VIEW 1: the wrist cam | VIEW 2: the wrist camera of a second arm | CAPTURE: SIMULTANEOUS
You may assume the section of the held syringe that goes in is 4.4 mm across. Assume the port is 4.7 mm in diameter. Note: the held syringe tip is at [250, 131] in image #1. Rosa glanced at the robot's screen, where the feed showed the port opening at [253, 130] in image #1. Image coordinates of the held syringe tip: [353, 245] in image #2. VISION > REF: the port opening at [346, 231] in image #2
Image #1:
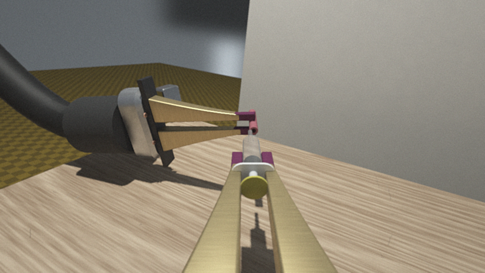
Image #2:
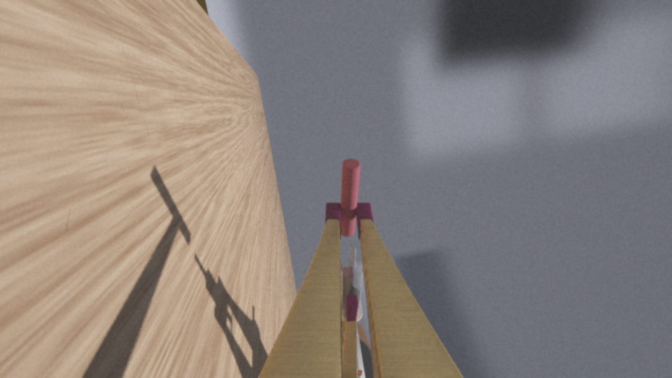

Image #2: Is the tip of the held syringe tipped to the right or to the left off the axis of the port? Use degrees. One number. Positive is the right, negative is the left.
-1
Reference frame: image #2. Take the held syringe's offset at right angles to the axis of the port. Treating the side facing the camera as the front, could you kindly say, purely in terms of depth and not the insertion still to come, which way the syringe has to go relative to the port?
Toward the back
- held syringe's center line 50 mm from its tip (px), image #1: [252, 159]
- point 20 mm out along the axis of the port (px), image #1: [254, 140]
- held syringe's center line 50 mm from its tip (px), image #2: [351, 290]
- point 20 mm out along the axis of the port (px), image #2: [345, 252]
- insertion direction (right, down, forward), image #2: [0.02, -0.76, -0.65]
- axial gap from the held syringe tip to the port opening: 8.8 mm
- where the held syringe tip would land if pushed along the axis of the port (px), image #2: [354, 236]
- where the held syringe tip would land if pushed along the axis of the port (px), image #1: [249, 127]
